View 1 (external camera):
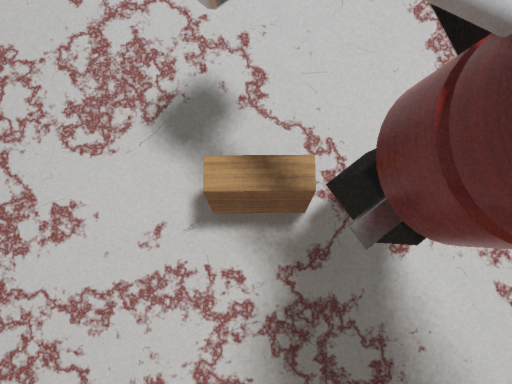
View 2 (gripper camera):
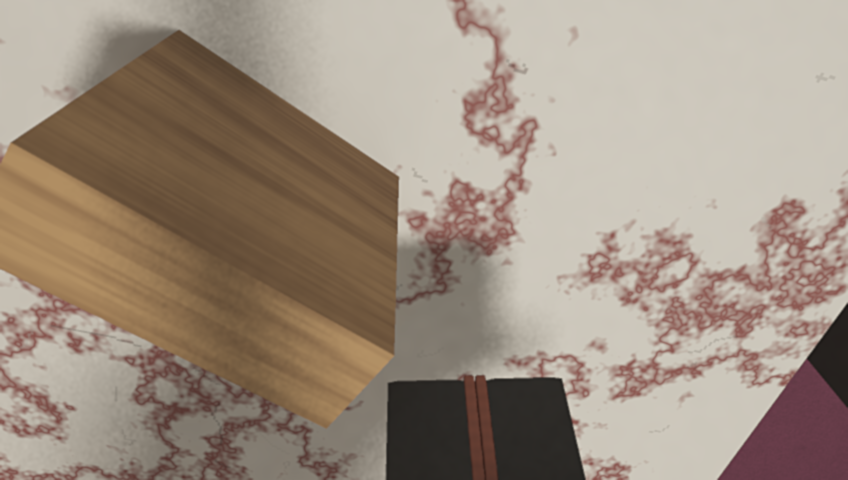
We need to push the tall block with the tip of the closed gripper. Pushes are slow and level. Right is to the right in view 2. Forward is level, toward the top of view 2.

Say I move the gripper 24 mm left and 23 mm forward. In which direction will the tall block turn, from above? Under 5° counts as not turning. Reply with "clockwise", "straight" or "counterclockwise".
straight
